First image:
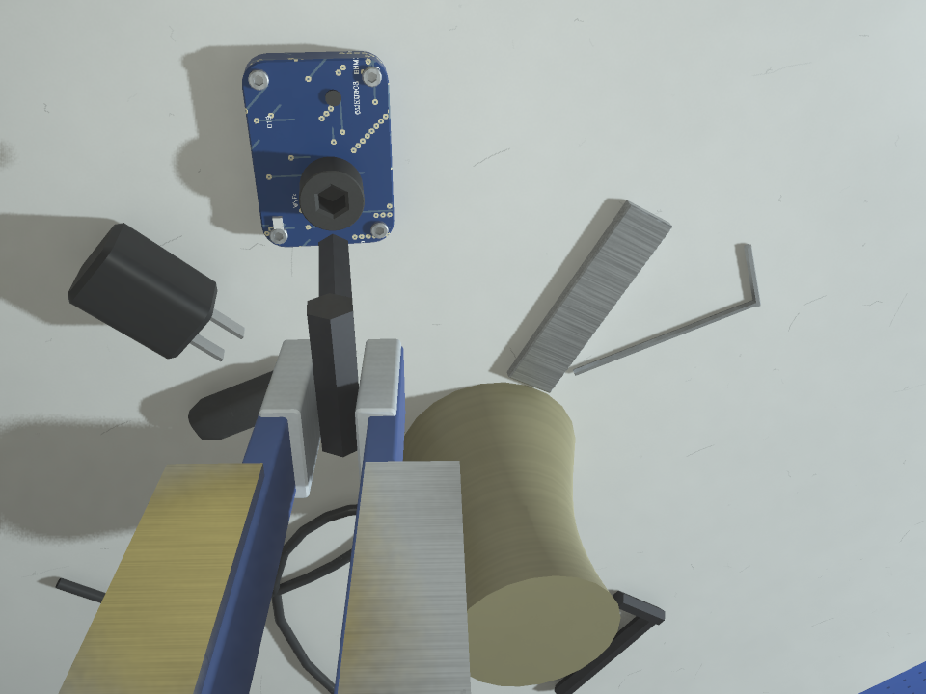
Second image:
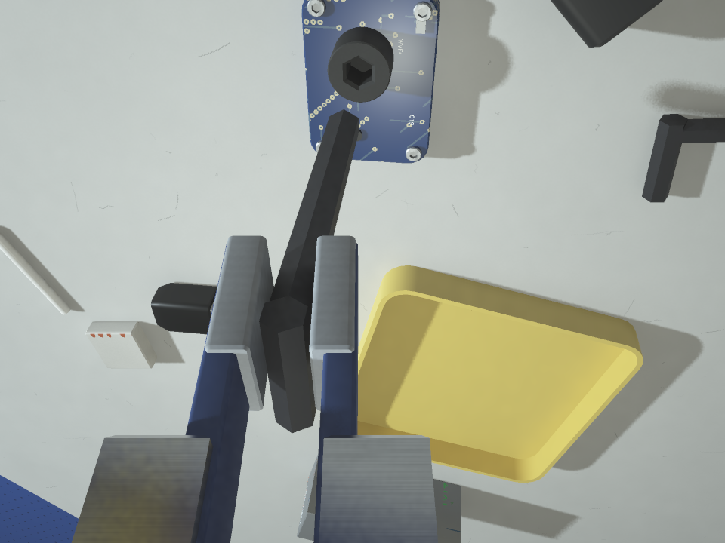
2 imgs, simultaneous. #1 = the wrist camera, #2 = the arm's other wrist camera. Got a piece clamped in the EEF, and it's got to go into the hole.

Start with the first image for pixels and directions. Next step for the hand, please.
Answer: It's lined up and straight, so guide it straight in.
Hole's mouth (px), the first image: [332, 201]
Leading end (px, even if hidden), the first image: [333, 248]
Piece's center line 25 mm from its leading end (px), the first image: [335, 289]
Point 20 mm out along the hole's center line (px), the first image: [333, 228]
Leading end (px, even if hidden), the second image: [344, 123]
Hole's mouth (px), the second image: [358, 73]
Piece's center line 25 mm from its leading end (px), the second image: [331, 170]
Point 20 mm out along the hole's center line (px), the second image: [350, 101]
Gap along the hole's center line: 33.6 mm
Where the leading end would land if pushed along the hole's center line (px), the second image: [358, 73]
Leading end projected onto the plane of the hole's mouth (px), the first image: [332, 201]
